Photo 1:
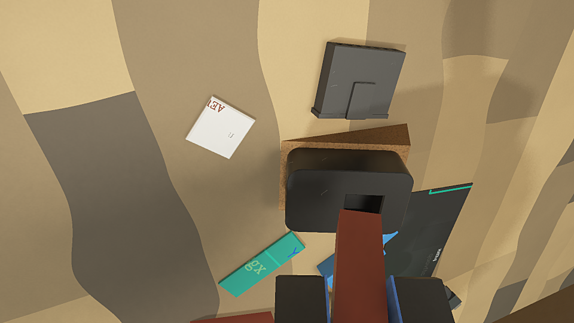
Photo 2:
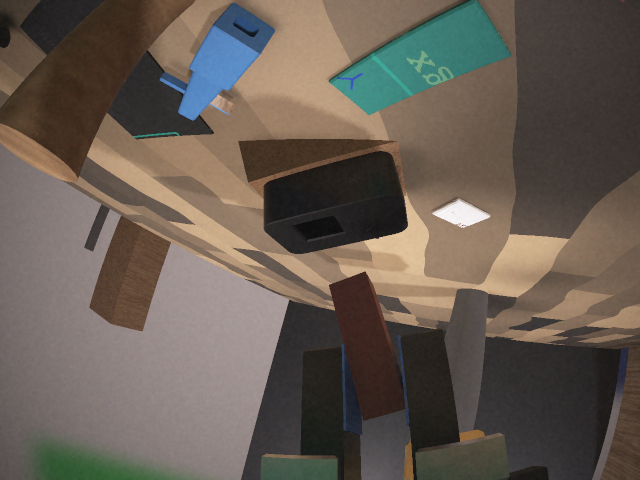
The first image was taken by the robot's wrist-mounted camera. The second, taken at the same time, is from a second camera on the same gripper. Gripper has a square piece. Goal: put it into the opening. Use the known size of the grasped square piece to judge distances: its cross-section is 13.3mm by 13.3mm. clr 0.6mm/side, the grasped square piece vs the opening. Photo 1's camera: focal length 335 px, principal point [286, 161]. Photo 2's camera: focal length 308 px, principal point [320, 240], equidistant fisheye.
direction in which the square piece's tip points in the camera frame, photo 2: [-0.21, -0.80, 0.57]
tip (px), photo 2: [352, 285]
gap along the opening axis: 20 mm

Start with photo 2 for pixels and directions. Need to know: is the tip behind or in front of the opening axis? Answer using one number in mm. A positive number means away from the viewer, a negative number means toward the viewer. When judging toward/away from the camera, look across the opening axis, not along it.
8

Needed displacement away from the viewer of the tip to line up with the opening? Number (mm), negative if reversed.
-8
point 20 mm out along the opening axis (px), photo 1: [373, 246]
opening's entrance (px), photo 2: [319, 229]
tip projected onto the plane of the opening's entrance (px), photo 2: [345, 235]
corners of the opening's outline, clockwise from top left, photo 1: [347, 195], [383, 196], [376, 224], [342, 223]
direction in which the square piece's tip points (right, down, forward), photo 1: [0.17, -0.62, 0.77]
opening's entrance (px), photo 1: [362, 210]
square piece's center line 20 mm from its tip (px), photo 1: [357, 276]
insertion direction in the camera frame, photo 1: [-0.01, -0.51, 0.86]

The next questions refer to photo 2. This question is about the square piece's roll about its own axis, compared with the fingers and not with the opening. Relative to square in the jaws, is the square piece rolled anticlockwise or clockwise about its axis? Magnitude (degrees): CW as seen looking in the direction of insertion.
1° anticlockwise
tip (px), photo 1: [357, 225]
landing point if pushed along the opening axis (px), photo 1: [348, 191]
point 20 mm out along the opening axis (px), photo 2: [325, 283]

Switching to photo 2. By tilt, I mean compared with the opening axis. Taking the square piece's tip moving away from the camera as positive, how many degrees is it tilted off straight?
10°

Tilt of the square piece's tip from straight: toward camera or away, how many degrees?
Away, 10°

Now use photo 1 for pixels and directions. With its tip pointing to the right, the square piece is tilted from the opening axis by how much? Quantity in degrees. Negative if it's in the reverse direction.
12

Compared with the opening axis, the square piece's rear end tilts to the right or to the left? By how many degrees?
12° left
